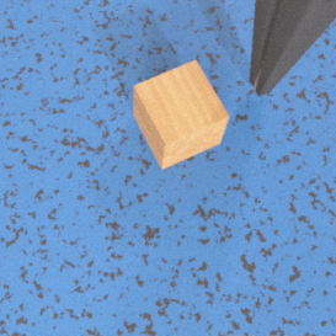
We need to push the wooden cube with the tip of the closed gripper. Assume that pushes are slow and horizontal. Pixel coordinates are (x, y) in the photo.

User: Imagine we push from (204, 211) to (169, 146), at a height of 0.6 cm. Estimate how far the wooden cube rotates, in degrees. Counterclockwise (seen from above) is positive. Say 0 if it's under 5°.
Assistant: -14
